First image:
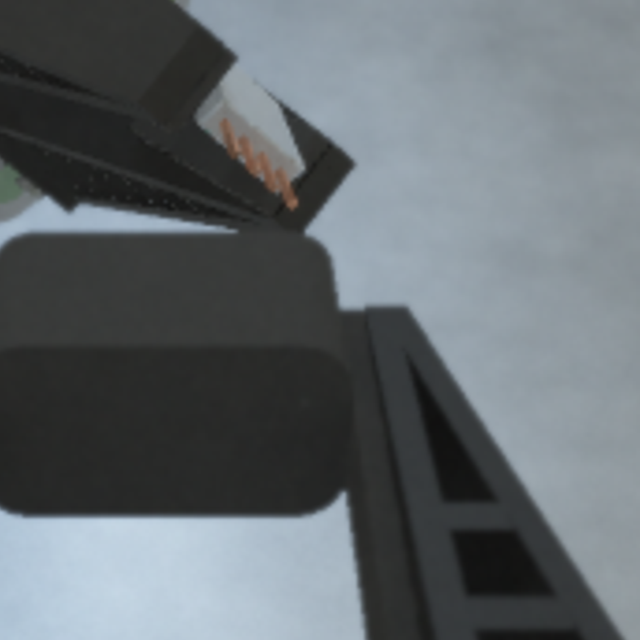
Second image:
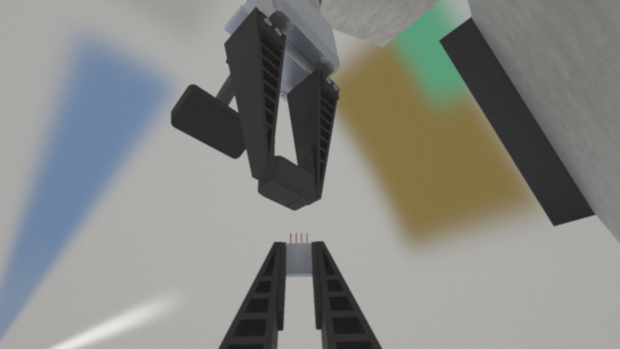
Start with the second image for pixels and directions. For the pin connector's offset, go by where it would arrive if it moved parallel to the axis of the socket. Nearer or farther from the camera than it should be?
farther
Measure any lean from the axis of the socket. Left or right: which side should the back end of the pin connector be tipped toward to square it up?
Right
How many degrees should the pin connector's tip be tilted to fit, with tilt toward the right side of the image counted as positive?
-2°
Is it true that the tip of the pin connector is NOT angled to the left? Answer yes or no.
yes
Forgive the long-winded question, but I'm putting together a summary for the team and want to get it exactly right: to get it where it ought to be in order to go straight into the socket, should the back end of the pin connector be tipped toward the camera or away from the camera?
Away
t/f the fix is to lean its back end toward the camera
false
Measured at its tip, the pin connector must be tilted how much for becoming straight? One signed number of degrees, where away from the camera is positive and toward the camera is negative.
-8°
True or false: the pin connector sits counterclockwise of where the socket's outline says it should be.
False.
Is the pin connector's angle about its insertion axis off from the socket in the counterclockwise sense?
No.
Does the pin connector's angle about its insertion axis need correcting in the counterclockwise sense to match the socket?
Yes.
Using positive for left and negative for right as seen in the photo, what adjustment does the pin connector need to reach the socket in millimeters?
+2 mm
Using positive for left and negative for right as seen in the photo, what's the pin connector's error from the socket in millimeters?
-2 mm
